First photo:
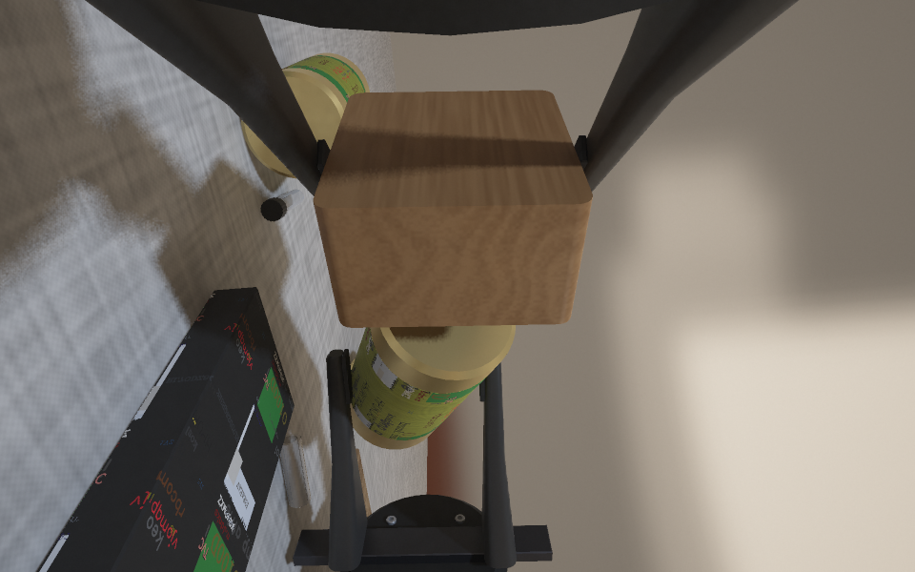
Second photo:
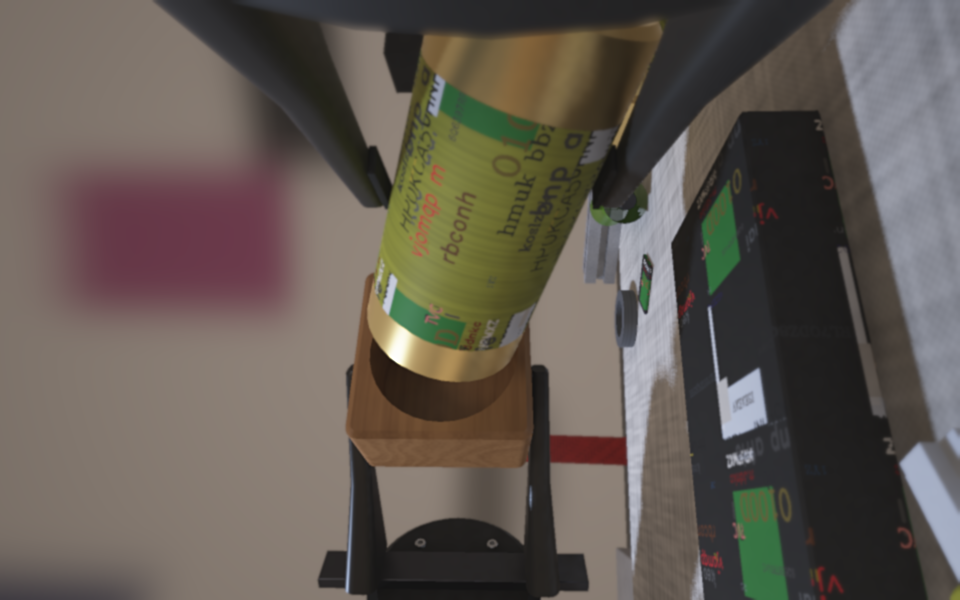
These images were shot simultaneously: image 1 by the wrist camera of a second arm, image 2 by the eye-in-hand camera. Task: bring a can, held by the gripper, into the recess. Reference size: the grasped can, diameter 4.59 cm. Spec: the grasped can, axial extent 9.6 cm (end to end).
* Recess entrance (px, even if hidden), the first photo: [452, 258]
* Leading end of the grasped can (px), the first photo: [450, 308]
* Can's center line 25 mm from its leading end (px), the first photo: [430, 339]
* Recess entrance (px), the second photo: [443, 349]
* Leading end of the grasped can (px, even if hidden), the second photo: [442, 326]
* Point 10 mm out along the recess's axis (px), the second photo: [441, 336]
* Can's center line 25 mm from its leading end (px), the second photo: [463, 263]
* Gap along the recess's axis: 18.8 mm
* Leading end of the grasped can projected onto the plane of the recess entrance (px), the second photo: [446, 352]
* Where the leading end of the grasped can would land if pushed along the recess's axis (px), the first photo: [448, 261]
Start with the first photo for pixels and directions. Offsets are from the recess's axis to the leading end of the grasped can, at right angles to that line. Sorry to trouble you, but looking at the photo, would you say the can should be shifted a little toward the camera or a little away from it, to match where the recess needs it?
away
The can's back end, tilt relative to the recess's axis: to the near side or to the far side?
Far side
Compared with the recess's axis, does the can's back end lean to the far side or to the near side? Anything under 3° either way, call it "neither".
Far side
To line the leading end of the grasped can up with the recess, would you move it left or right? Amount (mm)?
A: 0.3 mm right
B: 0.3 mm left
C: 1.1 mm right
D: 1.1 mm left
C
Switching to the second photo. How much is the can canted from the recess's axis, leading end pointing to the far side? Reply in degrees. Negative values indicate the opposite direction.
-15.8
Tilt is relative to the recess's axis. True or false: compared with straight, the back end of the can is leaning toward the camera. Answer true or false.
false
